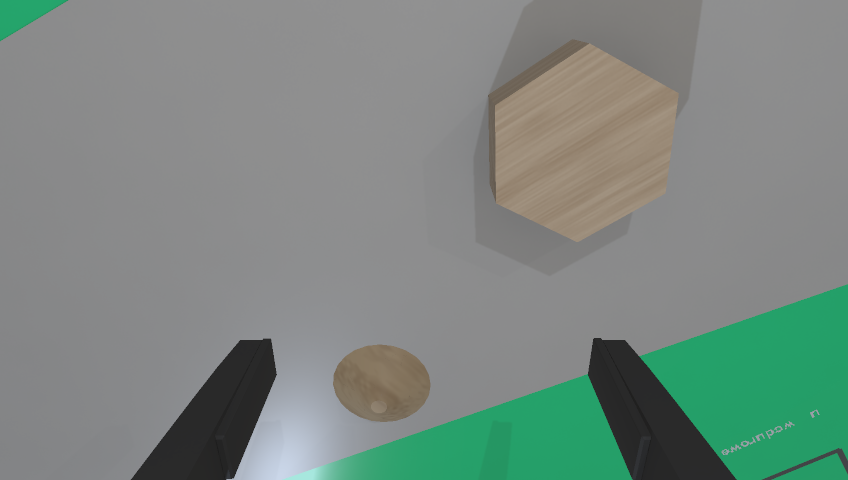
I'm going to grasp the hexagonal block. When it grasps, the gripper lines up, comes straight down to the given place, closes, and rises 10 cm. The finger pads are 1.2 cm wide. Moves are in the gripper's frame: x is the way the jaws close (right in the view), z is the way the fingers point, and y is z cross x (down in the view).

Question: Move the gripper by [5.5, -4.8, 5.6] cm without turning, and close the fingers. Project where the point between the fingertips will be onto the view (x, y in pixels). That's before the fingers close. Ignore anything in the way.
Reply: [599, 127]

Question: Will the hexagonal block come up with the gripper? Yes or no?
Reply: Yes

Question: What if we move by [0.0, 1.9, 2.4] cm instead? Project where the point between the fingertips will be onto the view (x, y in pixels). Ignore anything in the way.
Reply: [431, 358]

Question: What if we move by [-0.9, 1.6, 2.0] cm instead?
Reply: [403, 359]

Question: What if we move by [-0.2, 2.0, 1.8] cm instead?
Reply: [425, 371]

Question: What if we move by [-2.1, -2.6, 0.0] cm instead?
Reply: [347, 271]
